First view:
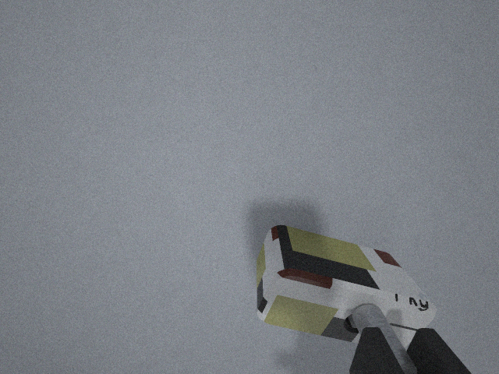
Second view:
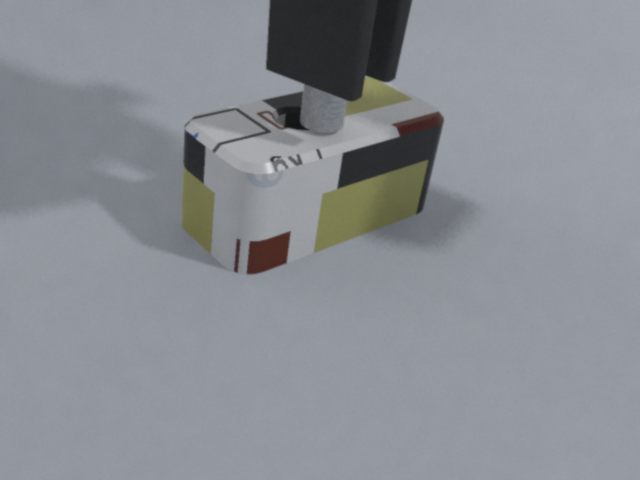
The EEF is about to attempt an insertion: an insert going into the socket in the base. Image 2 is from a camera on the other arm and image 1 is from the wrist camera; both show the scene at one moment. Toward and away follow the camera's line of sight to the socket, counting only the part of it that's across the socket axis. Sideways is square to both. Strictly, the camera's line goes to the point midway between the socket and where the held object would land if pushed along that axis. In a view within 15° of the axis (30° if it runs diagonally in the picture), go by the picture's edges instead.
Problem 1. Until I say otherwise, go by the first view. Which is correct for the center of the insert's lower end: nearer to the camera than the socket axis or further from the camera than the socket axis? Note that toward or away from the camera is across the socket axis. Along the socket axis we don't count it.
nearer
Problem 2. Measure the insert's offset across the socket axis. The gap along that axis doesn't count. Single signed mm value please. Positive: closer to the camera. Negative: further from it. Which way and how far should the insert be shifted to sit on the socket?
-5.8
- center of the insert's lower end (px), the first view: (366, 314)
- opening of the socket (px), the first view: (360, 322)
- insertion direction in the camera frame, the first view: [0.02, -0.39, 0.92]
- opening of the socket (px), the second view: (298, 118)
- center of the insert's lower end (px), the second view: (322, 122)
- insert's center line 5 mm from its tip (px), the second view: (324, 103)
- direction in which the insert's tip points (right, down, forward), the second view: [-0.11, 0.82, 0.56]
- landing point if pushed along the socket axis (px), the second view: (321, 127)
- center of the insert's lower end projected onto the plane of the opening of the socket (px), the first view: (364, 310)
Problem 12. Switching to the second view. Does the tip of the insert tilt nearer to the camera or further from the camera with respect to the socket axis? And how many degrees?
further, 1°
